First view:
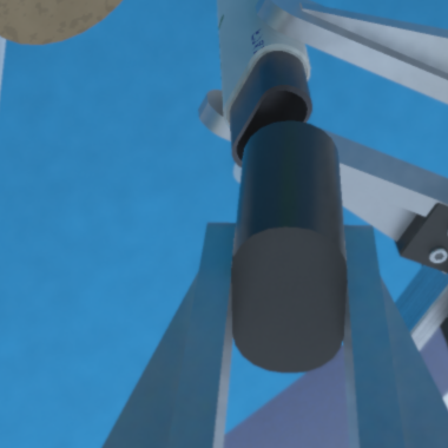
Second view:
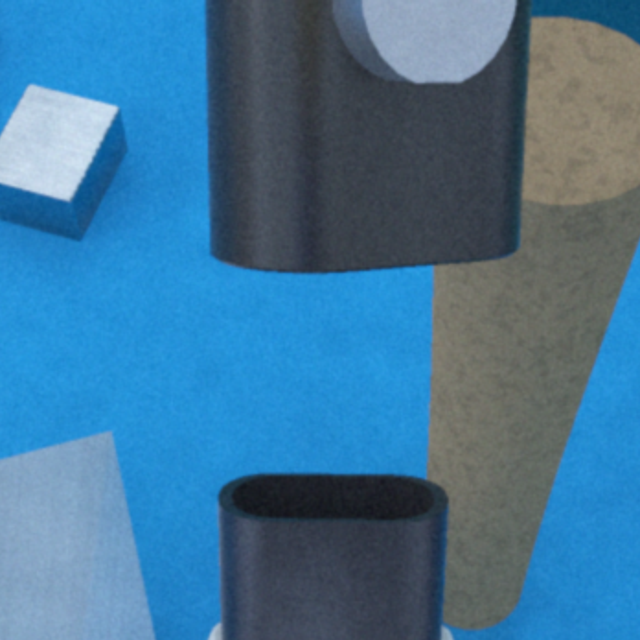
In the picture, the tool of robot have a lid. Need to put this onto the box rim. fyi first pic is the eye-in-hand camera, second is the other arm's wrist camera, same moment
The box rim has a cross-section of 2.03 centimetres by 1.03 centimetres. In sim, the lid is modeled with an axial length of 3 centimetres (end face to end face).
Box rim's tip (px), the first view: [271, 130]
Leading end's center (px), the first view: [290, 188]
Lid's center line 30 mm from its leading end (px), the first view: [288, 302]
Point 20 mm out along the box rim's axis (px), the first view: [279, 191]
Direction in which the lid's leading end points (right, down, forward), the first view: [0.05, -0.49, 0.87]
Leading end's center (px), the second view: [367, 252]
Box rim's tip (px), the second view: [333, 497]
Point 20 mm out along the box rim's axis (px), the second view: [336, 275]
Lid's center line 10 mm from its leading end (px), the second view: [369, 125]
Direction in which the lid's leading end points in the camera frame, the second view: [-0.01, 0.94, 0.34]
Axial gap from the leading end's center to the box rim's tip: 22.1 mm
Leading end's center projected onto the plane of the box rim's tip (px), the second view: [361, 499]
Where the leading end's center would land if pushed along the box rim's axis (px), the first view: [279, 121]

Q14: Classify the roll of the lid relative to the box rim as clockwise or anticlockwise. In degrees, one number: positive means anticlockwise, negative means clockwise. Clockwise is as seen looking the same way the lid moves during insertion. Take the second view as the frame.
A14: 28

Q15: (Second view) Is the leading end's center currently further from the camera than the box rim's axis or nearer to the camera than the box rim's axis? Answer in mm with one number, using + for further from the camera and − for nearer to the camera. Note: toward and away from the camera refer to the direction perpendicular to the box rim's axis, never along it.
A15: -0.4

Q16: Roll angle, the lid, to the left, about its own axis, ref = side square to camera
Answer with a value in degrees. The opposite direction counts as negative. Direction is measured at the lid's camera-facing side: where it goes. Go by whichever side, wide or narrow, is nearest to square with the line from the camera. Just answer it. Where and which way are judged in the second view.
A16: -29

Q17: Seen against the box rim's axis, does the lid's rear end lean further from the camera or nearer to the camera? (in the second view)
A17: Further

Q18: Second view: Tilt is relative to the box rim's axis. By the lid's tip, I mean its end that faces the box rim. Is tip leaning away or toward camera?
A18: toward

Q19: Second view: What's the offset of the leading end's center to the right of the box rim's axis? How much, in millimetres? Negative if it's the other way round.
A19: 2.5

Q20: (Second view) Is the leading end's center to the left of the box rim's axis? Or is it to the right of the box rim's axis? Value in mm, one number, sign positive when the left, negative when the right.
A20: -2.5

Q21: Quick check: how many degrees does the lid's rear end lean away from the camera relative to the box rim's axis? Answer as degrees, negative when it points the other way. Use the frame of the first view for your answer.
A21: -3

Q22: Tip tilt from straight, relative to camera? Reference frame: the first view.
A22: 3° away from the camera.
